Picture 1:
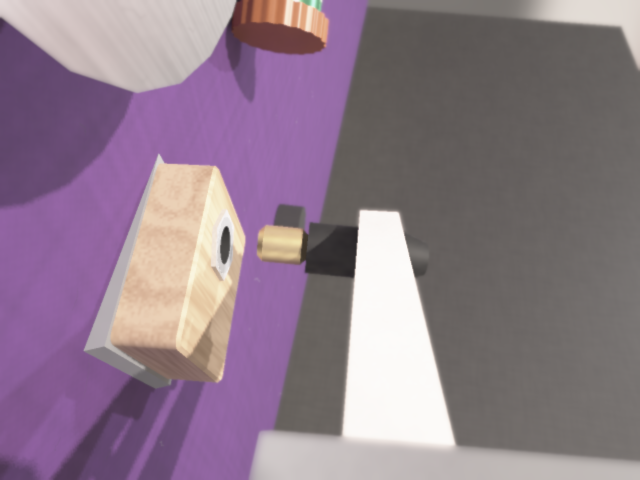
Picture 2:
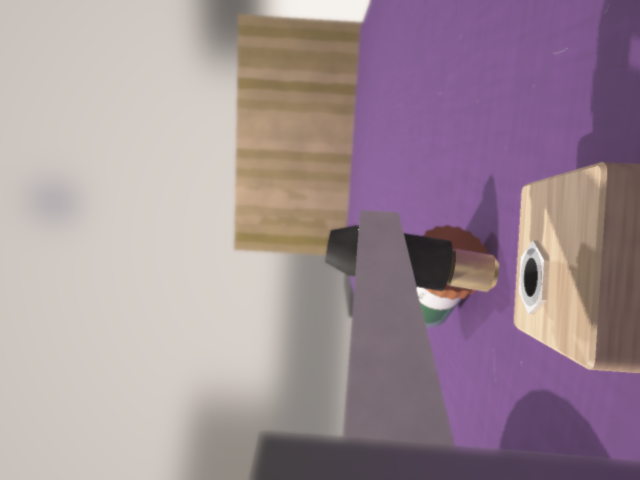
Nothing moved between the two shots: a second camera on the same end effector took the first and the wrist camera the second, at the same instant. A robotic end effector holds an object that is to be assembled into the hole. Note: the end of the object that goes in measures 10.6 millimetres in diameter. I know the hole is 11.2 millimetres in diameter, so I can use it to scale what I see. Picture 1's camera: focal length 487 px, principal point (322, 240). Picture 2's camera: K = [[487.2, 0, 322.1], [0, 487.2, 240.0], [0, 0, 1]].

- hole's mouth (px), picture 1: (225, 245)
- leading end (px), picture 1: (258, 242)
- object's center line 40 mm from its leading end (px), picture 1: (395, 256)
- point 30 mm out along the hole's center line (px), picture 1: (329, 251)
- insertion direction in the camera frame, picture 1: [-1.00, -0.06, 0.07]
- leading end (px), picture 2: (494, 274)
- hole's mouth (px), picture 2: (530, 277)
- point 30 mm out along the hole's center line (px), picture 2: (423, 270)
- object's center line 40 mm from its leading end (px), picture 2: (356, 251)
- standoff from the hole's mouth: 9.5 mm
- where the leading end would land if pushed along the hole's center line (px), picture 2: (528, 276)
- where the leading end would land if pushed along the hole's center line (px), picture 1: (226, 240)
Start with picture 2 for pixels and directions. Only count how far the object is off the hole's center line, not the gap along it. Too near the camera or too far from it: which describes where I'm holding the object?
Too far from it.
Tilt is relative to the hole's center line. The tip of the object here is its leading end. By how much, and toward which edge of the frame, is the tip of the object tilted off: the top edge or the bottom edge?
6° toward the bottom edge
